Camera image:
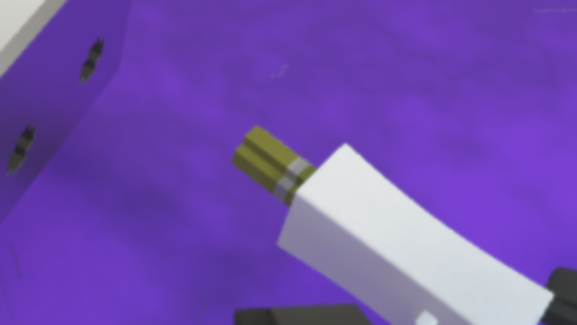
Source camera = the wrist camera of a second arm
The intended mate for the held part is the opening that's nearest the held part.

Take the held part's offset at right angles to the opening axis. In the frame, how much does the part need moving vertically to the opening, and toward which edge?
2 mm, toward the top edge

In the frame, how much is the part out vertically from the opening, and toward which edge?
2 mm, toward the bottom edge

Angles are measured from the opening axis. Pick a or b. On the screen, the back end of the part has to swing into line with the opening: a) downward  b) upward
b

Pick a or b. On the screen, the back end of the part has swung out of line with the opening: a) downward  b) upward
a

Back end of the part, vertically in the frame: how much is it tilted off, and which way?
11°, down

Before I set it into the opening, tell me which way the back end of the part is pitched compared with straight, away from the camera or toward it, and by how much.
Toward the camera by 7°

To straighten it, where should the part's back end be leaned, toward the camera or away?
It should be leaned away from the camera.

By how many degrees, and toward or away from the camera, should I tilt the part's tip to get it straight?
7 degrees, toward the camera.
